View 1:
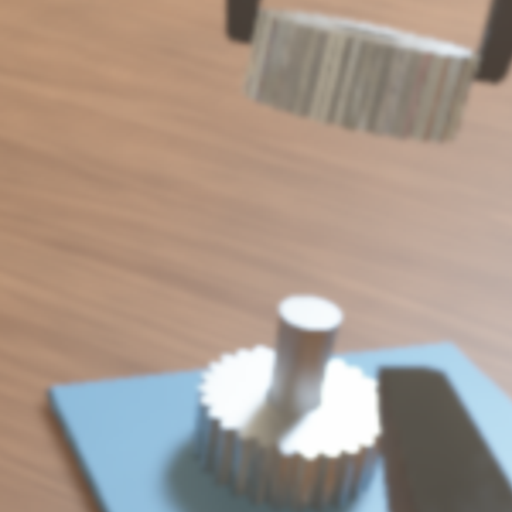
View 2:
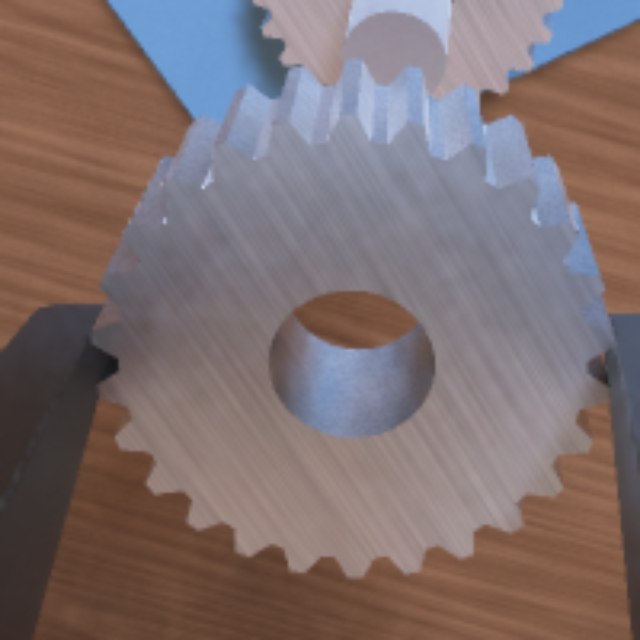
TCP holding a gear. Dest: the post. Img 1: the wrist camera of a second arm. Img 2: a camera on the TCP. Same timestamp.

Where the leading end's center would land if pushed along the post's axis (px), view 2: (393,60)
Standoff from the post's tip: 42.3 mm

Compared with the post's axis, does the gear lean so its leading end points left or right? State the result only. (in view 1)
Left

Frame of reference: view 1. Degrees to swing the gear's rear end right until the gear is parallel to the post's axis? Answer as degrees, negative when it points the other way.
-3
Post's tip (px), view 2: (393,60)
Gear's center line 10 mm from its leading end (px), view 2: (354,337)

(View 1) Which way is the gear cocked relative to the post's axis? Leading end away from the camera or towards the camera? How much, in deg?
Towards, 12°

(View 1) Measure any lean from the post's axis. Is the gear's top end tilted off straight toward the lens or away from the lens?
Away from the lens, 12 degrees.
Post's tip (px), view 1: (310,312)
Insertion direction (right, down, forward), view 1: [-0.08, 0.85, 0.51]
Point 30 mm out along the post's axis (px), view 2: (370,206)
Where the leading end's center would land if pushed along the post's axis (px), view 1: (310,312)
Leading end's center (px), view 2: (358,284)
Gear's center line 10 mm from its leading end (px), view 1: (361,59)

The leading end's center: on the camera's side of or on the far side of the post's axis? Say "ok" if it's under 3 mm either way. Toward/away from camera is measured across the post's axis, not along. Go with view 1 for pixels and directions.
ok
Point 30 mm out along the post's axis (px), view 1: (336,175)
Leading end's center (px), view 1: (348,113)
